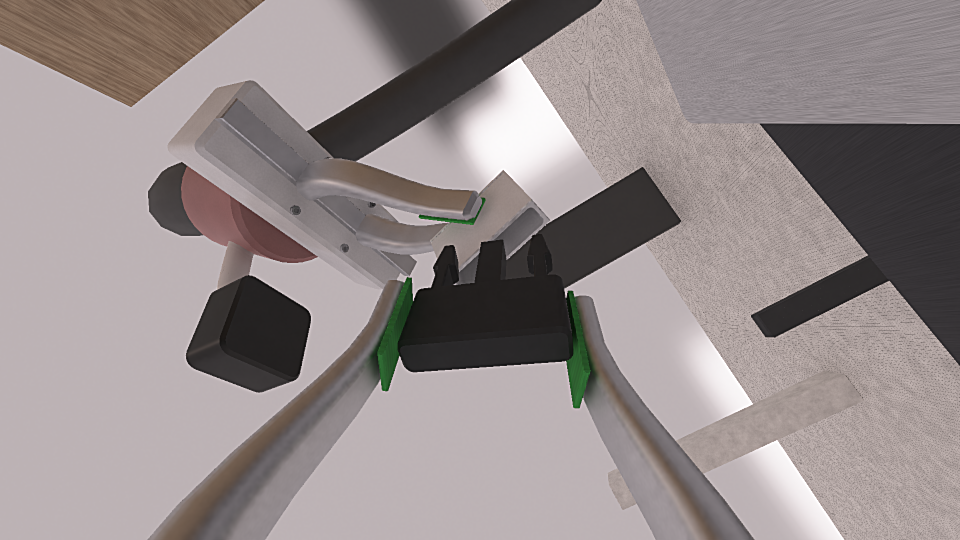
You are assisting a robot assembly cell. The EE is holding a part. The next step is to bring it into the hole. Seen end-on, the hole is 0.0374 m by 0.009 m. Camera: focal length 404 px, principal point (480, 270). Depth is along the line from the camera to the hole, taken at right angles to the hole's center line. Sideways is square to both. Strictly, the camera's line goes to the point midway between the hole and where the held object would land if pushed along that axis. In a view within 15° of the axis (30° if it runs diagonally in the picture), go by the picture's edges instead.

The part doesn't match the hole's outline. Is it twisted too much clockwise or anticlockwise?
clockwise
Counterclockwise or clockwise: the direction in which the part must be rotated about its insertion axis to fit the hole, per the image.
counterclockwise
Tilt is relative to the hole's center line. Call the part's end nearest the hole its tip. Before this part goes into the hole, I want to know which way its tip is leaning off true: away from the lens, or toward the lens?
Away from the lens
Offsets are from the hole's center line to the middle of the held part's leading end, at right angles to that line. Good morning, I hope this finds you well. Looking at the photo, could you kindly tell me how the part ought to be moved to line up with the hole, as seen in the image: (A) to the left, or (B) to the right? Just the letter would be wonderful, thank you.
B
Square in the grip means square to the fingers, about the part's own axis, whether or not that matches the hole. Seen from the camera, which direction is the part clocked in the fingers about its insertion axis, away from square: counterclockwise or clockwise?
counterclockwise
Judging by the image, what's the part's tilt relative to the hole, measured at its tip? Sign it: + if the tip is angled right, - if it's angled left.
17°
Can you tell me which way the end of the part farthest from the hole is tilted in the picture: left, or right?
Left
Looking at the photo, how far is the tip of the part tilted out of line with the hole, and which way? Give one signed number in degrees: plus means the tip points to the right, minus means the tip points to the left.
17°
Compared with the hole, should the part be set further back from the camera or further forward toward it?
Further back
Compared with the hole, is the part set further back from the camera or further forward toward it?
Further forward
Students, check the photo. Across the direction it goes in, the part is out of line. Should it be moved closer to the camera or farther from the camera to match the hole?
Farther
